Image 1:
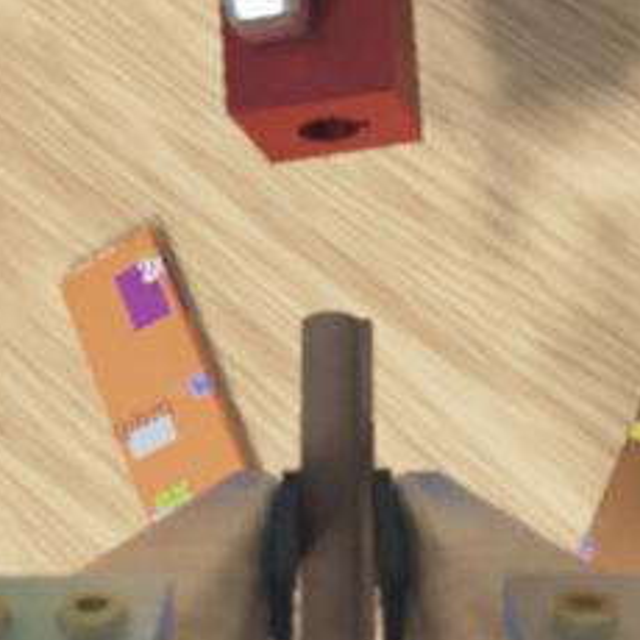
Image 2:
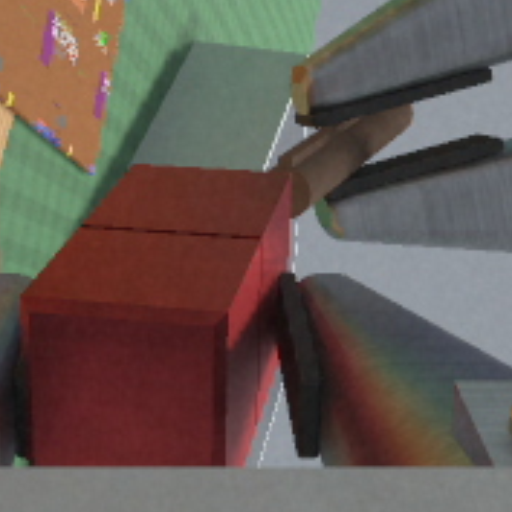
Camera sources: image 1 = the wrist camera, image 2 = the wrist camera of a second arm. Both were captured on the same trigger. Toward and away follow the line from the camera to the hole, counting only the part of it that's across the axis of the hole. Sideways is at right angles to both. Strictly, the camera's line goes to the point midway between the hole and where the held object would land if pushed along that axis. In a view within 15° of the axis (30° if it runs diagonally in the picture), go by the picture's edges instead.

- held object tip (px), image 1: (331, 324)
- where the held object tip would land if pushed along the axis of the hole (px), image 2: (256, 255)
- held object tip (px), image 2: (284, 192)
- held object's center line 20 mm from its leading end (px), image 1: (331, 477)
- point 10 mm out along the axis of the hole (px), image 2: (224, 227)
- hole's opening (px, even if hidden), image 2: (211, 252)
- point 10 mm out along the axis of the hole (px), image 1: (333, 205)
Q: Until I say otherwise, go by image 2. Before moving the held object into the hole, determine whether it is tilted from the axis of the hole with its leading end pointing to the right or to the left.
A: left
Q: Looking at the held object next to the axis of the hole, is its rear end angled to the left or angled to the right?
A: right
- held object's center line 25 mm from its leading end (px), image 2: (339, 151)
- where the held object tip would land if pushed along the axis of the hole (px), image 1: (317, 114)
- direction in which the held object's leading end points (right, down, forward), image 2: [-0.42, 0.33, -0.85]
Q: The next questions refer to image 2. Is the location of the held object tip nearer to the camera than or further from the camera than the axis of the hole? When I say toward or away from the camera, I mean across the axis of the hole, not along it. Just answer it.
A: nearer
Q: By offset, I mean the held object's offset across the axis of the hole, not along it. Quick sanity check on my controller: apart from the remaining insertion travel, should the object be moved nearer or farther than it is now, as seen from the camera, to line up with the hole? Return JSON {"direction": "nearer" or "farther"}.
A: {"direction": "farther"}
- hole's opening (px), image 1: (328, 130)
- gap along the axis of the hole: 26.8 mm
